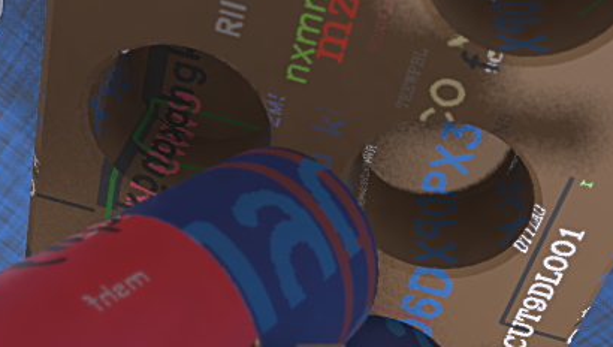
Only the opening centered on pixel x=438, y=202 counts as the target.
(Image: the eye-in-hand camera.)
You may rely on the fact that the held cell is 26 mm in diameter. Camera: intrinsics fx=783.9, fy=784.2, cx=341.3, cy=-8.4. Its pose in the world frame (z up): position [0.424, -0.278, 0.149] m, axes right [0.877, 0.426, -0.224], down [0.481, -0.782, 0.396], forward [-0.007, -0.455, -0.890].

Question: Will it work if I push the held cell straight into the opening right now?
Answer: Not yet. Tilt the held cell's rear end 23° right and 16° away from the camera, pivoting on its tip. Shift the held cell 19.5 mm right and 4.1 mm away from the camera. Then slide it straight in.
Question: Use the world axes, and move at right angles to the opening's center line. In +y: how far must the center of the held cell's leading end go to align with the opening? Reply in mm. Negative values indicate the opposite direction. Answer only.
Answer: 3.2
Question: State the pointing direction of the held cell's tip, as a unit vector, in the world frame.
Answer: [0.36, -0.12, -0.93]
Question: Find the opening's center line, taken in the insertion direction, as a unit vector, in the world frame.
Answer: [-0.11, -0.02, -0.99]
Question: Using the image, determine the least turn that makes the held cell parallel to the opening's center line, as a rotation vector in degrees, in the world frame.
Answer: [6, 27, -1]
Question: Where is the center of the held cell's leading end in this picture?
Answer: [286, 247]
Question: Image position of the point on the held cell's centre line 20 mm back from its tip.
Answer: [182, 323]
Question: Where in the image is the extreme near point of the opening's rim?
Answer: [452, 125]
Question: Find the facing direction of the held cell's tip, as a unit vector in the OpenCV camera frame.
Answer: [0.47, -0.11, 0.88]
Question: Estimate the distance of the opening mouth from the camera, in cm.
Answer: 11.9 cm
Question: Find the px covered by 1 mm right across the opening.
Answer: 7.0
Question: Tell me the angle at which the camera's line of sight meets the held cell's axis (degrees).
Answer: 40°
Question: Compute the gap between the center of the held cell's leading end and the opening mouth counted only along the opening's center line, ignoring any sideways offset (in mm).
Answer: 17.1 mm
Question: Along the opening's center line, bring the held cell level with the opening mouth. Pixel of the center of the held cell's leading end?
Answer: [307, 161]
